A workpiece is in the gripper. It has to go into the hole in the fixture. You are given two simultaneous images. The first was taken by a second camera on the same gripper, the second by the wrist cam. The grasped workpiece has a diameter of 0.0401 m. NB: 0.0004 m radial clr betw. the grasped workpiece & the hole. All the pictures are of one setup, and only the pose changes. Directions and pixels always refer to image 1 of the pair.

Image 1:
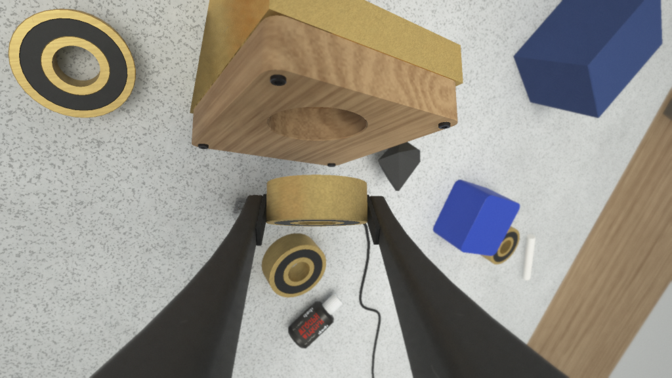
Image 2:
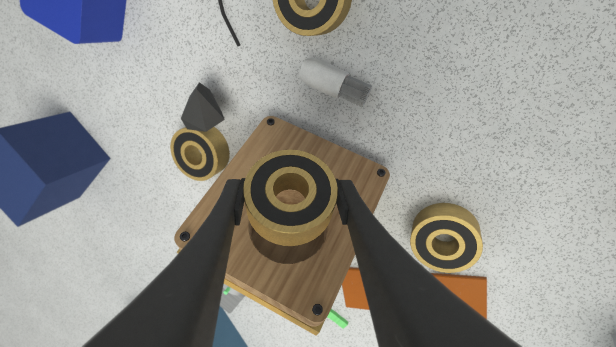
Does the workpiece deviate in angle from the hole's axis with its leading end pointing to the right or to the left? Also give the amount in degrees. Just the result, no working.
0 deg
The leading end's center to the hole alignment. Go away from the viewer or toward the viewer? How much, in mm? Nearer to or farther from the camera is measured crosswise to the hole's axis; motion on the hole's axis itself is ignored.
0.0 mm
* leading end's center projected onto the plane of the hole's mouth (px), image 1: (317, 126)
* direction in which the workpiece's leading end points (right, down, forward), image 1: [-0.01, -0.99, 0.16]

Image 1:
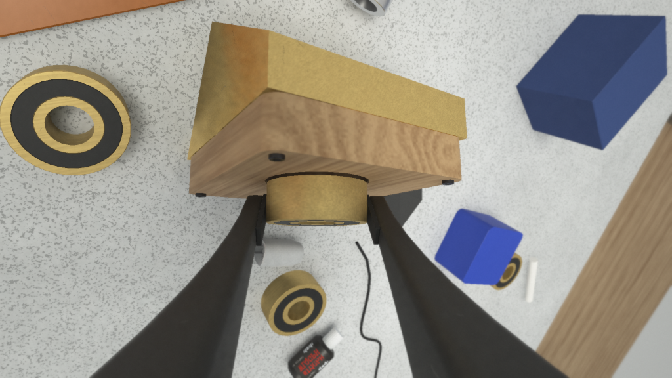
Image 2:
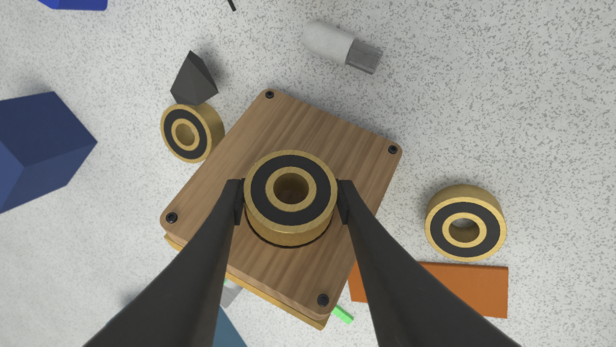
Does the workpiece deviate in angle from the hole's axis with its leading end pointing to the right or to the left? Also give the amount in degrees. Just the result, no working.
0 deg
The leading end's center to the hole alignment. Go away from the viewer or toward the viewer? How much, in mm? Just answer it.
0.1 mm toward
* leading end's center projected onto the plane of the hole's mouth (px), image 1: (317, 182)
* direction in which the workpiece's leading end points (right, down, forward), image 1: [0.00, -0.99, 0.16]

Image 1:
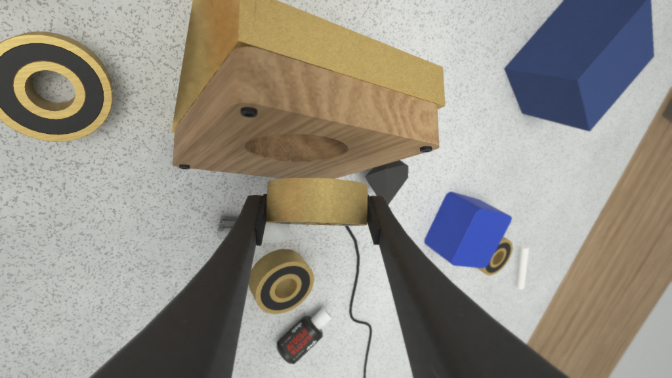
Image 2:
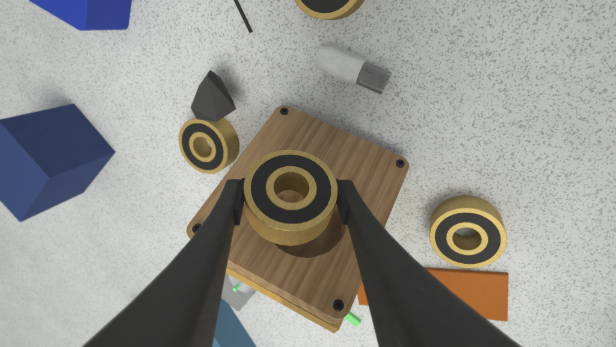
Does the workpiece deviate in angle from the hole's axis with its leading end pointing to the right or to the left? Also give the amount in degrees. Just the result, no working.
2 deg right
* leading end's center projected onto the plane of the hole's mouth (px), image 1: (318, 149)
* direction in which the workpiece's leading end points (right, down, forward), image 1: [0.03, -0.99, 0.12]

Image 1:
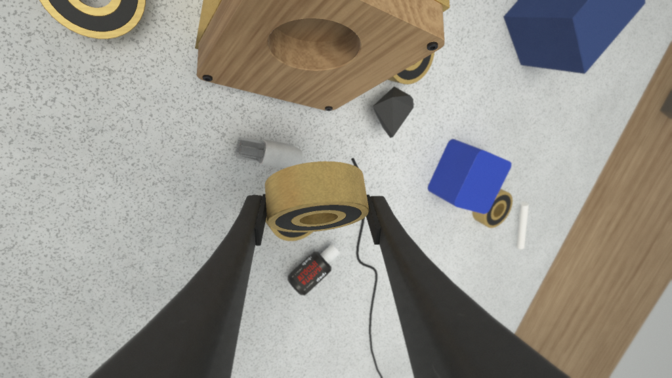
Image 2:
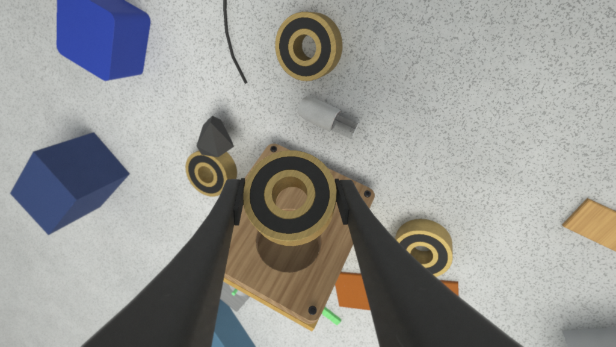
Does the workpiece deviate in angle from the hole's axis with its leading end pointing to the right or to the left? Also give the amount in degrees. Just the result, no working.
6 deg left
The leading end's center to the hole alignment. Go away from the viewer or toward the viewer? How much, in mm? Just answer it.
3.5 mm away
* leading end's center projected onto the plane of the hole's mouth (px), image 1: (315, 43)
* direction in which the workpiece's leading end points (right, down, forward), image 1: [-0.13, -0.93, 0.34]

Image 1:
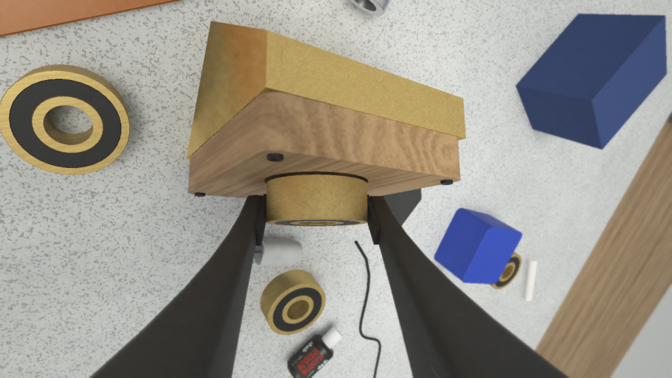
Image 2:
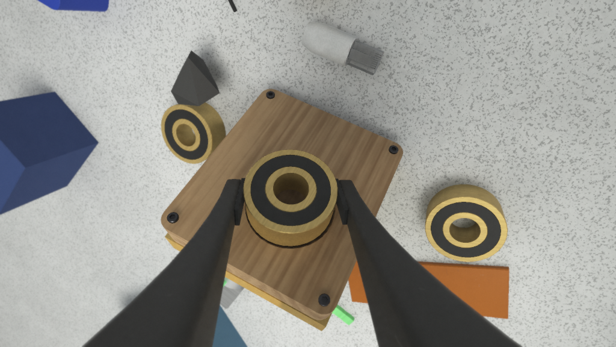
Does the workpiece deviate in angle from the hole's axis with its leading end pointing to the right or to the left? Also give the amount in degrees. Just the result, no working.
0 deg
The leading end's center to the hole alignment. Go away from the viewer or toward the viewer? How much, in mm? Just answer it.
0.0 mm
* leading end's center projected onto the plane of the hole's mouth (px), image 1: (317, 182)
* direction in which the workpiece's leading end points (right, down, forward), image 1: [-0.01, -0.99, 0.16]

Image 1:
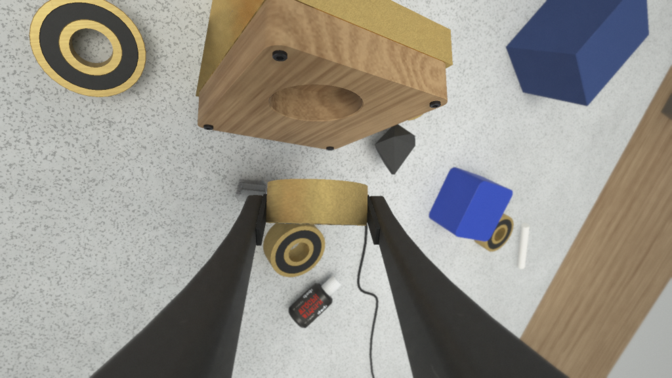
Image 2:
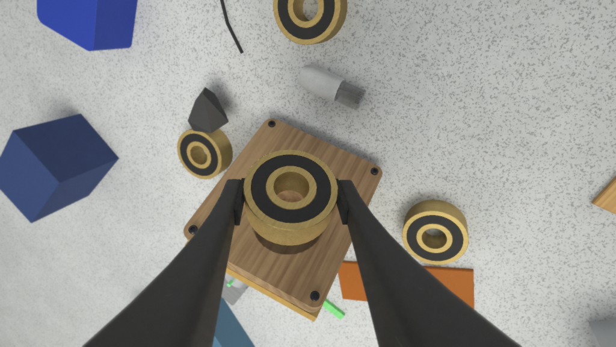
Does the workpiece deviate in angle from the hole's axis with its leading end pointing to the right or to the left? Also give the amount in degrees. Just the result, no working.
2 deg right
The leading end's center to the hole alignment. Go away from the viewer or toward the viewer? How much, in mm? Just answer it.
8.7 mm away
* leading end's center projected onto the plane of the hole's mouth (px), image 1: (318, 97)
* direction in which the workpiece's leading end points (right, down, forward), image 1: [0.03, -0.99, 0.11]
